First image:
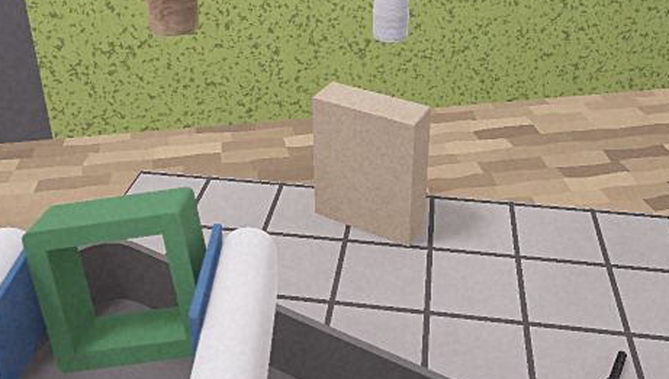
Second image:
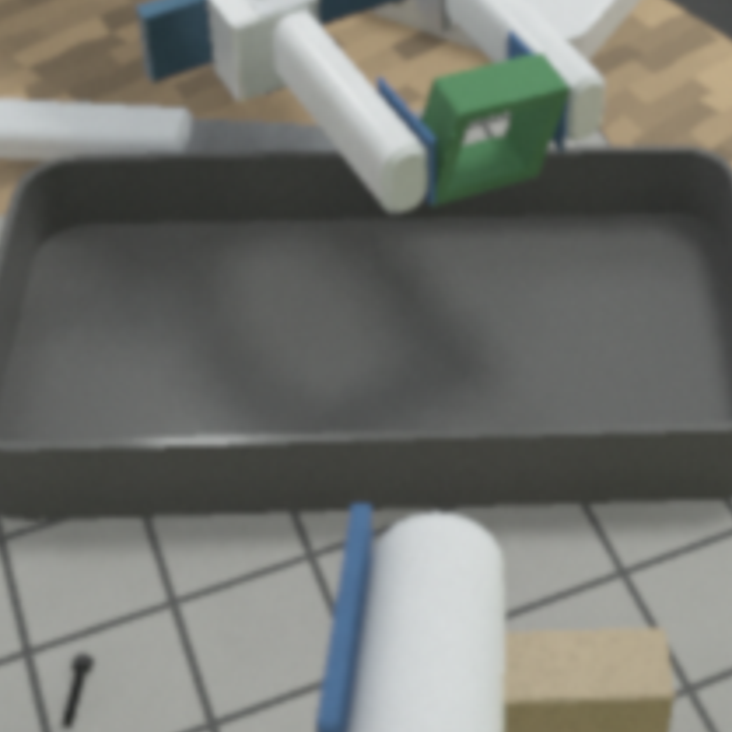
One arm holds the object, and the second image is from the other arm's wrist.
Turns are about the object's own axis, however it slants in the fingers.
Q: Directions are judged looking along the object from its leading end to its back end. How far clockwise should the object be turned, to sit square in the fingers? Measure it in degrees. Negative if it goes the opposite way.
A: -8.9

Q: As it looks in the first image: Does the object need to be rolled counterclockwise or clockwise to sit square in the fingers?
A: Clockwise
